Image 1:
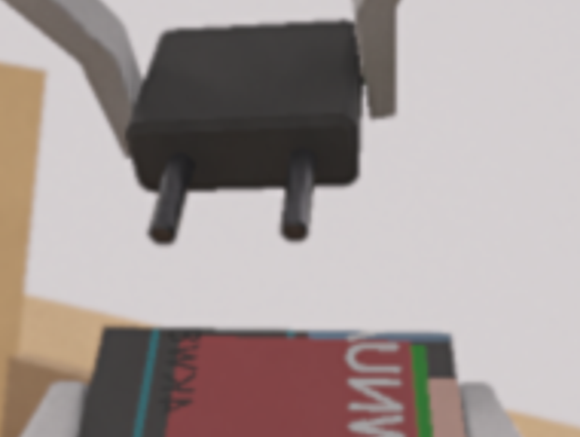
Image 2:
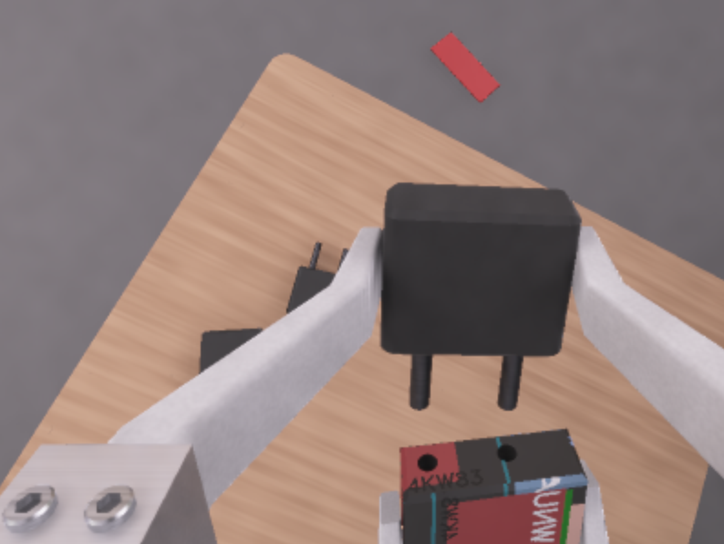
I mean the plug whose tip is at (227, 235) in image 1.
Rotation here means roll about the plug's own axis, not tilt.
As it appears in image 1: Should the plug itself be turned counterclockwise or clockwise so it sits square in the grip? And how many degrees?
Counterclockwise, 4.4 degrees
